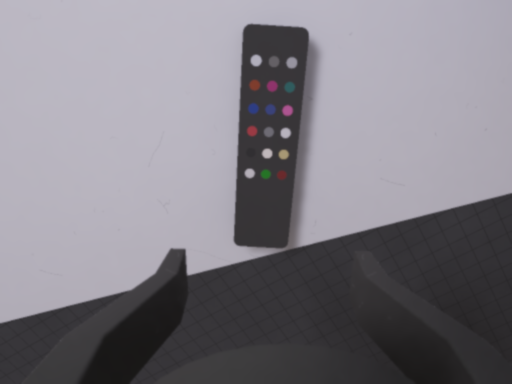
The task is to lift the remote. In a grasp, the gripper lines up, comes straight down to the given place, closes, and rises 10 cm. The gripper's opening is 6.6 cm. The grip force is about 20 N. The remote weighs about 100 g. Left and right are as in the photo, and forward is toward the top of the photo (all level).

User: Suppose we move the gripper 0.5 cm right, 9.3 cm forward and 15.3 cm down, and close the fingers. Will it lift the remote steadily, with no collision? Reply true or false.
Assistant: true

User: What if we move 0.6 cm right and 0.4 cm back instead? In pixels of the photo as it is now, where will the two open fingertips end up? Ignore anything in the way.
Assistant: [203, 280] and [366, 282]

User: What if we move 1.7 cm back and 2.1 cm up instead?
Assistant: [181, 344] and [360, 346]
